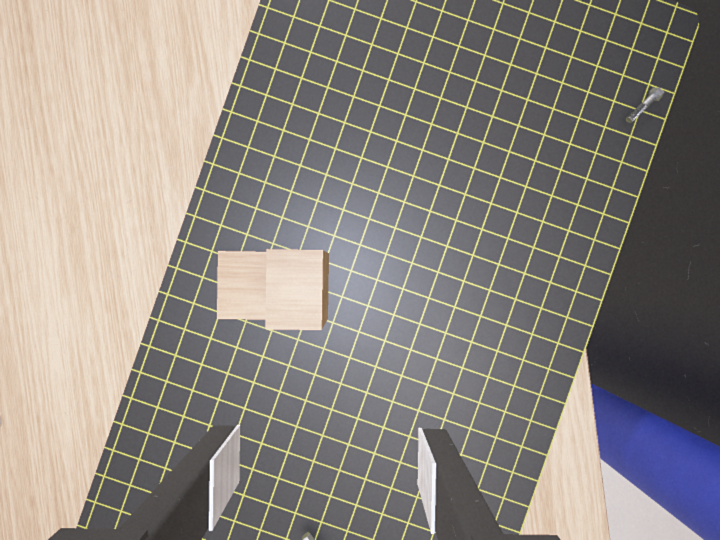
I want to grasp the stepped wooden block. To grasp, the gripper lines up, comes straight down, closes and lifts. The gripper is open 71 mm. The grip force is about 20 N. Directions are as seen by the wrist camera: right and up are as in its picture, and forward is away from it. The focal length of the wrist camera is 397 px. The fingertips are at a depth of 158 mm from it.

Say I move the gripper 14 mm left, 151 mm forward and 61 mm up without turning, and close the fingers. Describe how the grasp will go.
A finger hits the stepped wooden block on the way in.
